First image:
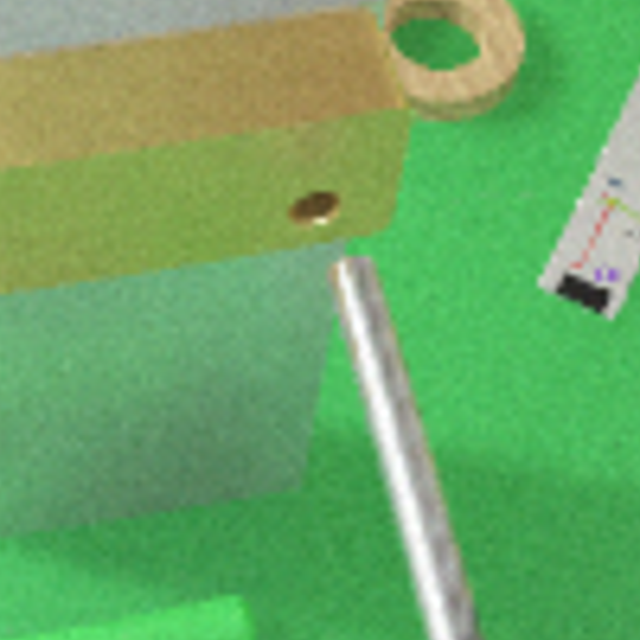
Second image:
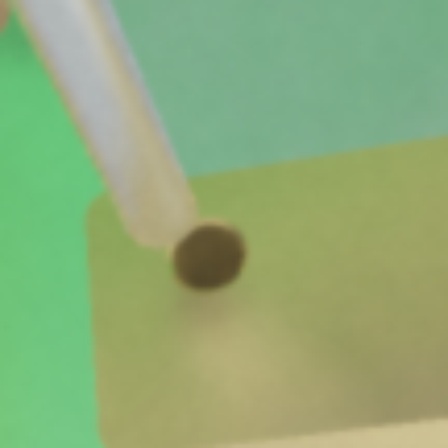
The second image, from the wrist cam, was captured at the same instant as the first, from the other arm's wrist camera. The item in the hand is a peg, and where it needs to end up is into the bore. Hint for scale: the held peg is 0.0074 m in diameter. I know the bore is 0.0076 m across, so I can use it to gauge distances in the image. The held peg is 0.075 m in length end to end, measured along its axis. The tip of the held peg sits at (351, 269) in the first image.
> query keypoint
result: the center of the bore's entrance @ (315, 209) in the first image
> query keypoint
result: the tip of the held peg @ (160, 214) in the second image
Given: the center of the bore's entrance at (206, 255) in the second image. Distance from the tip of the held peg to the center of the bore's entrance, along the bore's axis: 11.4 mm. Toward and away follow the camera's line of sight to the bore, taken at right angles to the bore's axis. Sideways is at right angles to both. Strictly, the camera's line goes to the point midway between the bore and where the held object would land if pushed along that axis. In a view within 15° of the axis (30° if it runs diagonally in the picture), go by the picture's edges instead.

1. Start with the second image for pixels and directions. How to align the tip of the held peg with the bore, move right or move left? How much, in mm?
Right, 2 mm
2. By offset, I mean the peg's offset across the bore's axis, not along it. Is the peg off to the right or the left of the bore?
It's off to the left.
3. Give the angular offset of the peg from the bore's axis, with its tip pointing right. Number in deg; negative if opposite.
-1
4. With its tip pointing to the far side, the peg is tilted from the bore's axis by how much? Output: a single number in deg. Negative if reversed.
0
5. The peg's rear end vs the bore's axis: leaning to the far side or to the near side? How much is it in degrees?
0 deg
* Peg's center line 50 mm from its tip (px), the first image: (441, 586)
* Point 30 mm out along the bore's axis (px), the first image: (367, 383)
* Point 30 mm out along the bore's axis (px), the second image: (145, 126)
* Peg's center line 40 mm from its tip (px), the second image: (63, 9)
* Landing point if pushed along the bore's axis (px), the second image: (182, 258)
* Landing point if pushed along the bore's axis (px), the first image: (331, 206)
